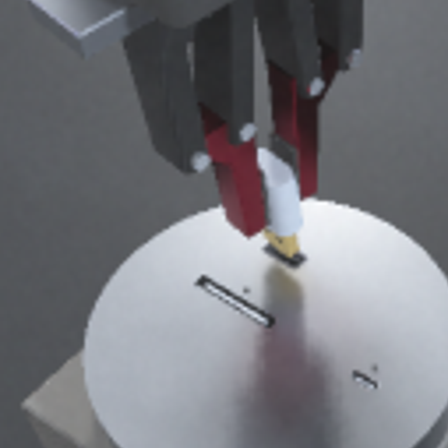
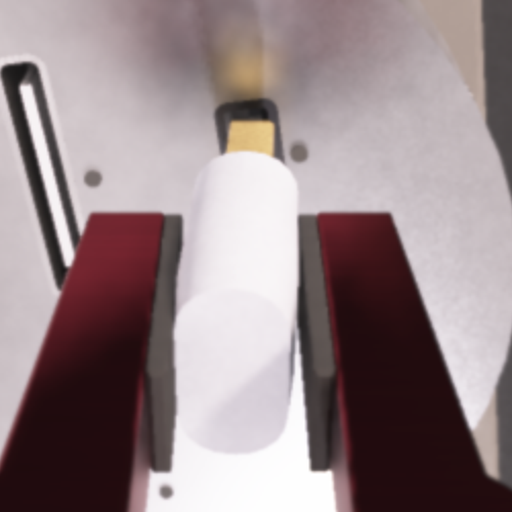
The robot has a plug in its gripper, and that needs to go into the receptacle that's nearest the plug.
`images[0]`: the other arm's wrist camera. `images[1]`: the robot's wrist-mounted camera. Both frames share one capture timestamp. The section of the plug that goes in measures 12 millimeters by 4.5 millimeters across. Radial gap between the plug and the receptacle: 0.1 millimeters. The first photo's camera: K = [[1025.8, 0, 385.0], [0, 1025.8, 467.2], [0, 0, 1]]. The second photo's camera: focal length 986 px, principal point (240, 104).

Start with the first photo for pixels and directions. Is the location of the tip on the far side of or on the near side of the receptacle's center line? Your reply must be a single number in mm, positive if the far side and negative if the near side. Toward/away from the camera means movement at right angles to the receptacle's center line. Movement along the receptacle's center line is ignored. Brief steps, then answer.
The first photo: tip at (281, 243), receptacle at (284, 254)
The second photo: tip at (252, 170), receptacle at (252, 158)
Let g be the gap along the axis, d the offset away from the first photo's camera, and s the offset to the right in the first photo
s ≈ -0.6 mm
In the first photo it looks 3.3 mm out along the axis: 0.67 g + 0.74 d = 3.3
In the second photo it looks 1.3 mm out along the axis: 0.48 g - 0.69 d + 0.54 s = 1.3
Solving: g = 4.3 mm, d = 0.6 mm
=> 0.6
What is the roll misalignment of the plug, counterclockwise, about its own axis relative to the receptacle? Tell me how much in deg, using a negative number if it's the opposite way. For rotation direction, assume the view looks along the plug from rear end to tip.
-8
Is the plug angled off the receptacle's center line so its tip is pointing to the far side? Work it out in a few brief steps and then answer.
If it were straight, the plug would be seen about 43° from end-on
It's seen about 41° from end-on
Its rear end leans 43 - 41 = 2° to the near side, so its tip points to the far side
=> yes
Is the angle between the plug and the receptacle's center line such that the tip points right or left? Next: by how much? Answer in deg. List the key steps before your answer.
Tip at (281, 243)
30 mm back along its center line: (268, 173)
If it were straight, that would be at (271, 169)
The difference has a component of 4.1 px left
At about 3.58 px/mm, that's 4.1 / 3.58 = 1.1 mm
Its rear end leans asin(1.1 / 30) = 2° that way, so its tip points right
=> right, 2°
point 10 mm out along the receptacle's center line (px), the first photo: (281, 231)
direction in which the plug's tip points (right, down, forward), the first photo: [0.04, 0.46, 0.89]
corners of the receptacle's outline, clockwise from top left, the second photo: (223, 112), (267, 107), (280, 203), (239, 208)
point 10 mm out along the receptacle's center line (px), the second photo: (253, 205)
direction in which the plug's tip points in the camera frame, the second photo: [0.06, -0.44, 0.90]
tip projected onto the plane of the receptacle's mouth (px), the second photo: (251, 152)
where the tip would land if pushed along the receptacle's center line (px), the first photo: (282, 252)
